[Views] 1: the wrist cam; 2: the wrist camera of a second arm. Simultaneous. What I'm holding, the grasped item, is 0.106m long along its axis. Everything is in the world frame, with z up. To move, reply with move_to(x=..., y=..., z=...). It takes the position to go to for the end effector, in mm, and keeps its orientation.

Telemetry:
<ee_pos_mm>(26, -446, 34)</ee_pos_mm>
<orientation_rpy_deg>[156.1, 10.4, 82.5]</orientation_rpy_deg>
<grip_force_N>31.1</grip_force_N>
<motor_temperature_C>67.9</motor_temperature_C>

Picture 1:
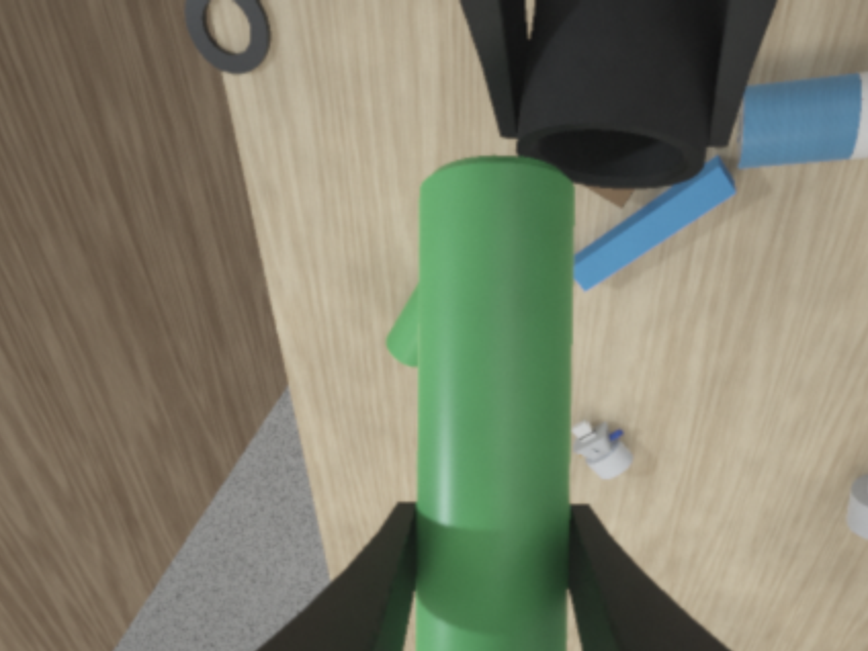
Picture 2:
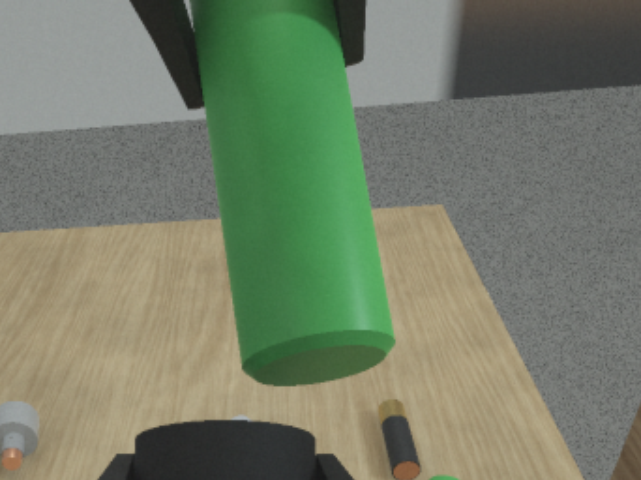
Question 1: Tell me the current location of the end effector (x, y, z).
(26, -446, 34)
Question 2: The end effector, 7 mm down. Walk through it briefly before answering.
Now at (26, -446, 34)
Move by (0, 0, -7)
x: 26 + 0 = 26
y: -446 + 0 = -446
z: 34 - 7 = 27
=> move_to(x=26, y=-446, z=27)
